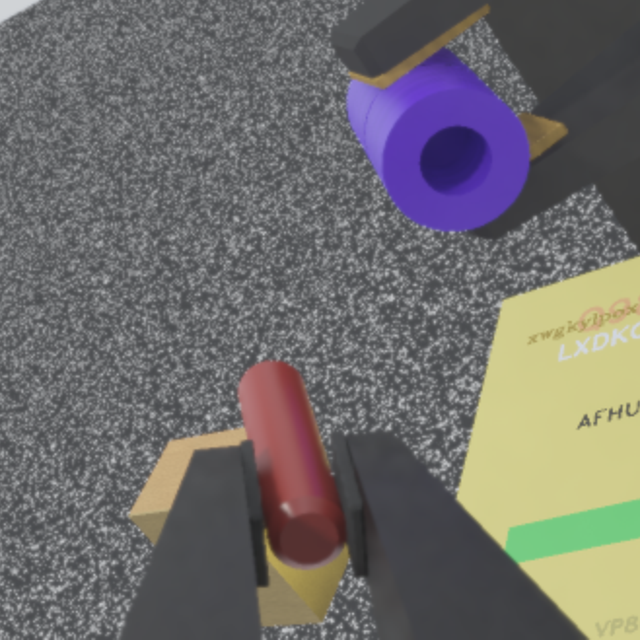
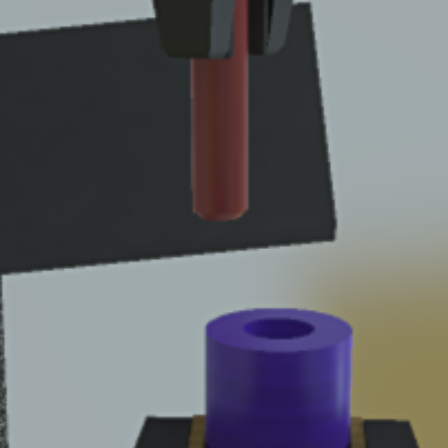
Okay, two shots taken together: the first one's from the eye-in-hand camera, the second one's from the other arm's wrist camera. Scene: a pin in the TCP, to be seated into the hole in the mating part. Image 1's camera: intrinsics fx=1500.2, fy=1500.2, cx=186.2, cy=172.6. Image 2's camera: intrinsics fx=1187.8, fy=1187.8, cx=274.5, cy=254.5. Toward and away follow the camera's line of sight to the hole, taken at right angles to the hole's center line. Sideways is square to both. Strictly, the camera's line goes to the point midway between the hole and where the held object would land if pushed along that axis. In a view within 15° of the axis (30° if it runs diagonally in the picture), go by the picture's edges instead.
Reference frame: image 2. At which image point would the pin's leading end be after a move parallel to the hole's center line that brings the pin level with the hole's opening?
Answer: (219, 261)
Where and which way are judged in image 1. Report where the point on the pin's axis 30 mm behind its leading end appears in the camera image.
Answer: (301, 510)
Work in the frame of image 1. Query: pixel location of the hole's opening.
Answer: (455, 161)
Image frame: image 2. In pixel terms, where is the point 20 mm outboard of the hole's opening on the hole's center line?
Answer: (281, 162)
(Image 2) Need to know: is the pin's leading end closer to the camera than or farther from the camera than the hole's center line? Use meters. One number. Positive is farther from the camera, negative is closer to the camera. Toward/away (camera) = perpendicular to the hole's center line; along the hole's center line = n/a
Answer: 0.0330
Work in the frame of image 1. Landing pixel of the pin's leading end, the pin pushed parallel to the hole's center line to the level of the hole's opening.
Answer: (266, 365)
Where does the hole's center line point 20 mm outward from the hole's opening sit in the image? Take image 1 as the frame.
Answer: (493, 211)
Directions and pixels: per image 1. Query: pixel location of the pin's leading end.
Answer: (270, 387)
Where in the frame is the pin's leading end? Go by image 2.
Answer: (219, 216)
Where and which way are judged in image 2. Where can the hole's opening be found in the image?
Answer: (278, 328)
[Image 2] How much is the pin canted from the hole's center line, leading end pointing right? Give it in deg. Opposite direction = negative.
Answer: 0
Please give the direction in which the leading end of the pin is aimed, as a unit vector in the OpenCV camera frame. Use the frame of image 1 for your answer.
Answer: [-0.05, -0.27, 0.96]
